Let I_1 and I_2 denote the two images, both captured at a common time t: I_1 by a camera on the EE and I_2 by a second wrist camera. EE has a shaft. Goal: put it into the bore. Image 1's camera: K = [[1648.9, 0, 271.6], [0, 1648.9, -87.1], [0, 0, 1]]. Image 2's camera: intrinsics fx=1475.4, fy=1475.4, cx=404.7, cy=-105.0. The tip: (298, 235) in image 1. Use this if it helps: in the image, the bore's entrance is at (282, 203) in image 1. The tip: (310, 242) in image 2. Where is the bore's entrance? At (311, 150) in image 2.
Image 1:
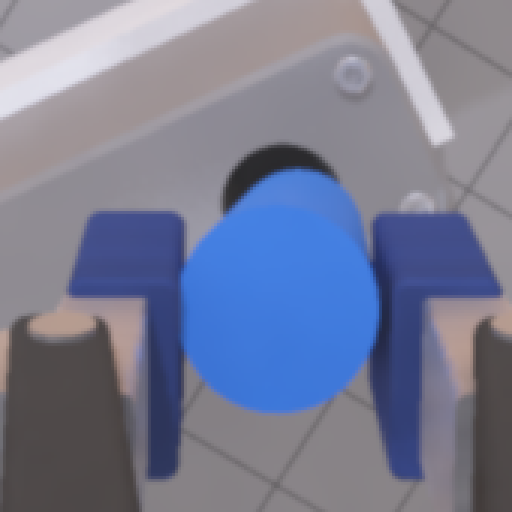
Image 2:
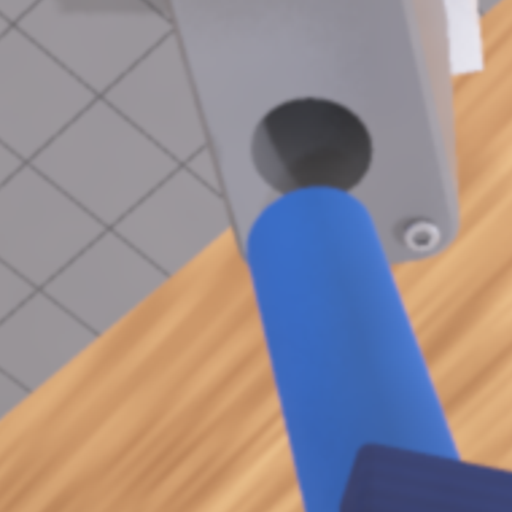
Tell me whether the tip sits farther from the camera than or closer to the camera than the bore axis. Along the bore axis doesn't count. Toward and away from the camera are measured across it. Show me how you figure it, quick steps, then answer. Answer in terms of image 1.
Image 1: tip at (298, 235), bore at (282, 203)
Image 2: tip at (310, 242), bore at (311, 150)
Let g be the gap along the axis, d the offset away from image 1's camera, and s the offset to the right in image 1
s ≈ 1.5 mm
In image 1 it looks 4.0 mm out along the axis: 0.28 g + 0.96 d - 0.01 s = 4.0
In image 2 it looks 11.1 mm out along the axis: 0.55 g + 0.84 s = 11.1
Solving: g = 17.9 mm, d = -1.0 mm
So: Closer

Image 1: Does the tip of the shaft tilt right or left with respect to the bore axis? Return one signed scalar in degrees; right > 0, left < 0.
2

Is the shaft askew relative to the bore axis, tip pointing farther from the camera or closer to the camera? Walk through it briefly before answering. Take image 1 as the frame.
If it were straight, the shaft would be seen about 18° from end-on
It's seen about 5° from end-on
Its back end leans 18 - 5 = 13° closer to the camera, so its tip points farther from the camera
So: Farther
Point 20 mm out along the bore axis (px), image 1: (288, 251)
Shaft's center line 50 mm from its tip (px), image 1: (285, 279)
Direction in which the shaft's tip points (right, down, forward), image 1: [0.04, 0.11, 0.99]
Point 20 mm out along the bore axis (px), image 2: (302, 242)
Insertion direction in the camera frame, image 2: [0.00, -0.39, 0.92]
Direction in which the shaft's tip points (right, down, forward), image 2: [-0.23, -0.37, 0.90]
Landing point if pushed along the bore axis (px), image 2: (318, 160)
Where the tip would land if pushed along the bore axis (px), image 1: (292, 194)
